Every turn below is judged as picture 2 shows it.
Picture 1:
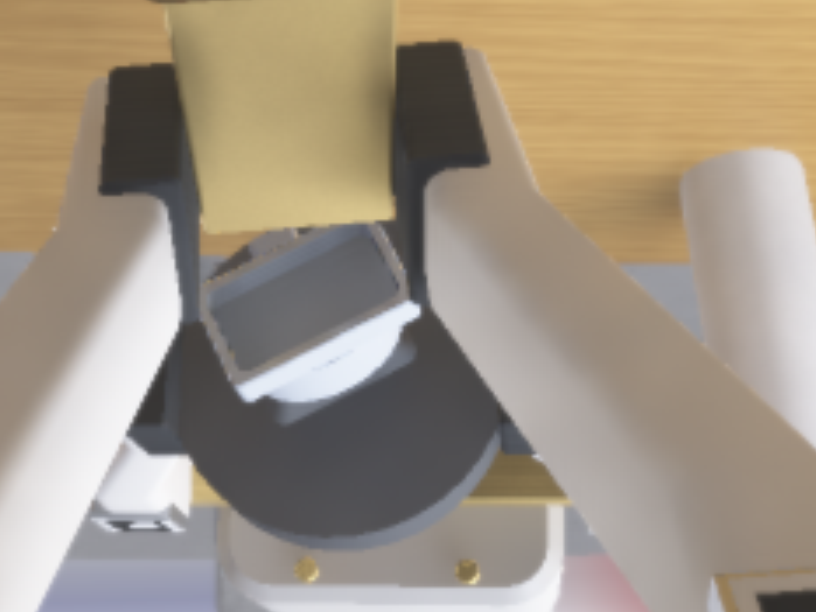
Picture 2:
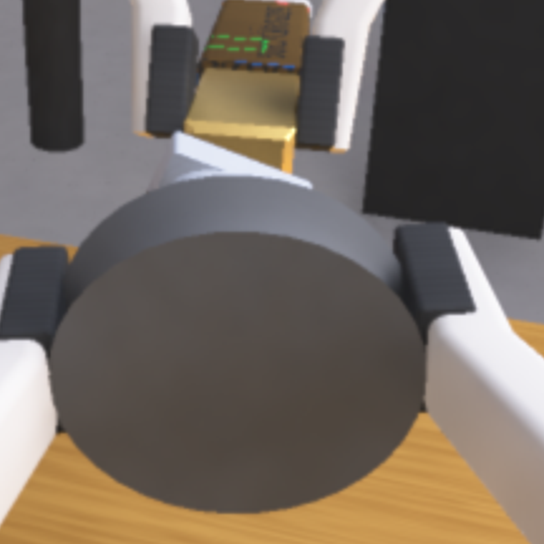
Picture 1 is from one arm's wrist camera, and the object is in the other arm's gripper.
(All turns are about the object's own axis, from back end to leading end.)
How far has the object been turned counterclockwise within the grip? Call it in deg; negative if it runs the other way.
-27

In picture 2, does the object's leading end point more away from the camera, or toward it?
away
